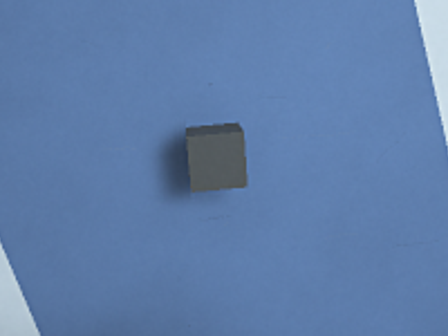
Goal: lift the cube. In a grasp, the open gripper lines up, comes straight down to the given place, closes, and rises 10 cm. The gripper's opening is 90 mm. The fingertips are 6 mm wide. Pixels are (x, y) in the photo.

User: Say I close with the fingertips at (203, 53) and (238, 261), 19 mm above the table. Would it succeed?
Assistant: Yes
